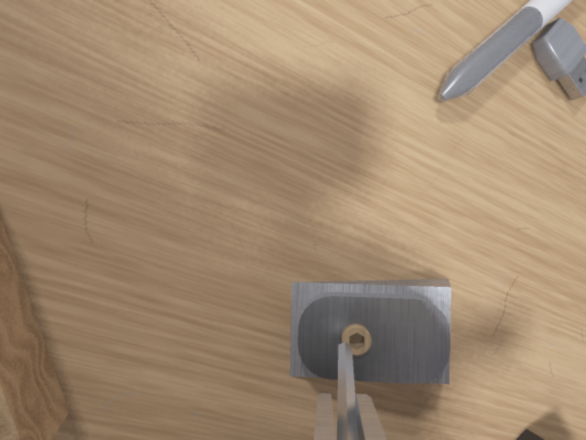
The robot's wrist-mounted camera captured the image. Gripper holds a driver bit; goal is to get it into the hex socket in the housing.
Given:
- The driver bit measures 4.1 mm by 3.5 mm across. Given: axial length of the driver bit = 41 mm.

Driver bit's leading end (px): [344, 348]
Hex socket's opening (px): [356, 341]
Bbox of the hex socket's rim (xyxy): [349, 332, 364, 349]
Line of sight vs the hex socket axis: 18°
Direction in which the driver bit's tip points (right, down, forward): [0.13, -0.12, 0.98]
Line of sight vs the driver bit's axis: 26°
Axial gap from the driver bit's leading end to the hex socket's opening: 3.3 mm
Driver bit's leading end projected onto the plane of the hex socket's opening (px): [344, 344]

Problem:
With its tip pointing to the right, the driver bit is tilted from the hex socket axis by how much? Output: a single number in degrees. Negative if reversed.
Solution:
5

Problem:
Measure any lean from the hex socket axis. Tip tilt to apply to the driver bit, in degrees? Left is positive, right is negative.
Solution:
+5°

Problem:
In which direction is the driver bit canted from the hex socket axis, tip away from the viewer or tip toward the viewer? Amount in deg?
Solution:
6° toward

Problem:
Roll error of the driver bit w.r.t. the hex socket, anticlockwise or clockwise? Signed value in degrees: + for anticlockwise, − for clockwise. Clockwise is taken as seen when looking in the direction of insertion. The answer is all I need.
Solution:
1

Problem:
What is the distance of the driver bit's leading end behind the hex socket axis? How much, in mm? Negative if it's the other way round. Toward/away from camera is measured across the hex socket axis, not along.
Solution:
0.0
